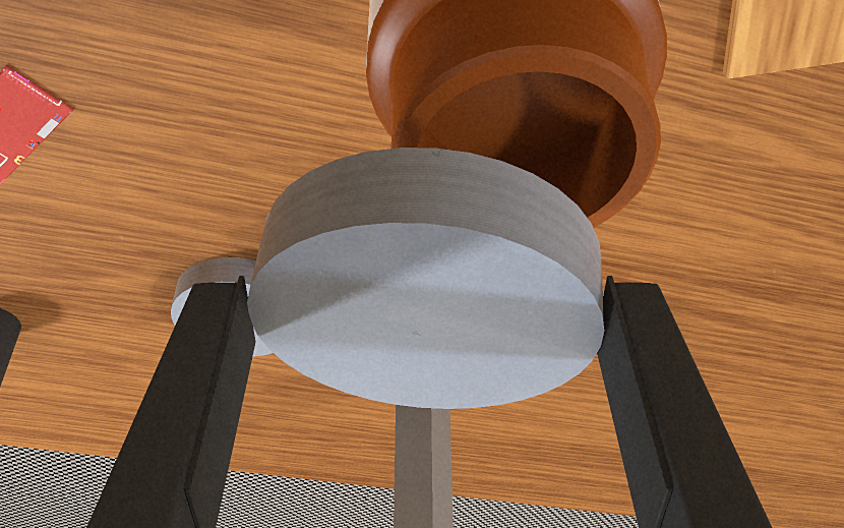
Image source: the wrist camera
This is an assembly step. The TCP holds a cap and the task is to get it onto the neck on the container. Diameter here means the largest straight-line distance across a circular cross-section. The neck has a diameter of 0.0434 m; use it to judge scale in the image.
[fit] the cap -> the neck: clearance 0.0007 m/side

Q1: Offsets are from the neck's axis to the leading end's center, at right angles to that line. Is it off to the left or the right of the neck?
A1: left
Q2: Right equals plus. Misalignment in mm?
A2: -15.4 mm
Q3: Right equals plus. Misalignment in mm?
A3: -15.4 mm
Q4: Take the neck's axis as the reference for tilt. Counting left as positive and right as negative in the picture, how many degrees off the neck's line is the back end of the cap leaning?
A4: 5°
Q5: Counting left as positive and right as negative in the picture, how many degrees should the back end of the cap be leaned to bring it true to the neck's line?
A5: -5°
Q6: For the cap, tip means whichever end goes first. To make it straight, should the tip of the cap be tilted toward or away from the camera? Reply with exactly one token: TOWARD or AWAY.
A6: AWAY
